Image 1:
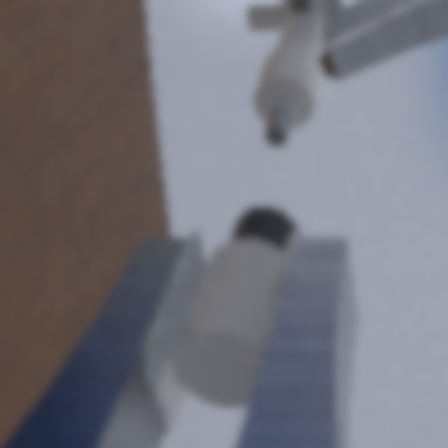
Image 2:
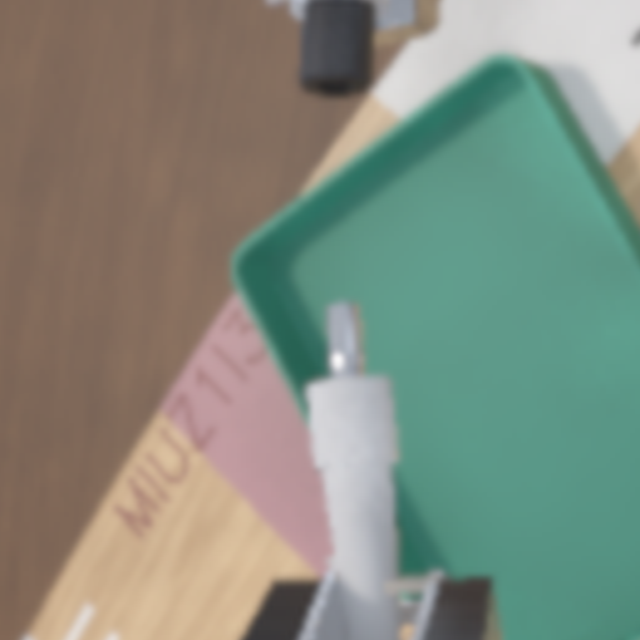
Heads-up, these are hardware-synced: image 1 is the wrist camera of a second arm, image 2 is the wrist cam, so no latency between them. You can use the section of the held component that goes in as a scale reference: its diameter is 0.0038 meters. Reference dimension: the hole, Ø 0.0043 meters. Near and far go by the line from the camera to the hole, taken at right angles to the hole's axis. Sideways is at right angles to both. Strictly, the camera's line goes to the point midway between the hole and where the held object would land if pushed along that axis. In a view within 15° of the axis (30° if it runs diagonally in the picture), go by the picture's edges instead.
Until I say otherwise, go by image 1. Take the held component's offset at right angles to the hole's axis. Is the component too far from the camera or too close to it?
Too far from the camera, by 2 mm.
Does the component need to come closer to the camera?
Yes.
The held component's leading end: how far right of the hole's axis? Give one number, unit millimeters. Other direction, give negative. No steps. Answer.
-3
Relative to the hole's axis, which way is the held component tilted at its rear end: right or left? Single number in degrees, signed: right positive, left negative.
-4.1
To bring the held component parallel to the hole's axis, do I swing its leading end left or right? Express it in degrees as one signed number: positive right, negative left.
-4.1
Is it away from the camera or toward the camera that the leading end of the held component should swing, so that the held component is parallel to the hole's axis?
toward
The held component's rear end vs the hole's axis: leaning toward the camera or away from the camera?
toward
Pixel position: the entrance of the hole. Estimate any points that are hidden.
(267, 231)
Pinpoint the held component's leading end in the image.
(275, 137)
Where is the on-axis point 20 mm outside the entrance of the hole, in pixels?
(295, 151)
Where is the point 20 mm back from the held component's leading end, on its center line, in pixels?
(294, 65)
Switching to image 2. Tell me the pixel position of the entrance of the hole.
(335, 86)
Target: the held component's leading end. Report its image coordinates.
(343, 306)
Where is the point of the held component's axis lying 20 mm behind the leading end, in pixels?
(358, 480)
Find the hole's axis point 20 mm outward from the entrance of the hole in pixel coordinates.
(330, 255)
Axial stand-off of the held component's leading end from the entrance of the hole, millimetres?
25 mm
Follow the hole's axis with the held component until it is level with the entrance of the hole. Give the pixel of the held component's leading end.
(347, 98)
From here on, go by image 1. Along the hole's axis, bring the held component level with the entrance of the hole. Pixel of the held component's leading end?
(238, 235)
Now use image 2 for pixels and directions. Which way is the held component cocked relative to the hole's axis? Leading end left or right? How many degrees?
left, 4.8 degrees
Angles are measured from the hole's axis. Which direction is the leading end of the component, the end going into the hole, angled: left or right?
left
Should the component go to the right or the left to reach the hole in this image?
The left
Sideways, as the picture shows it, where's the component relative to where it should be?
Too far right
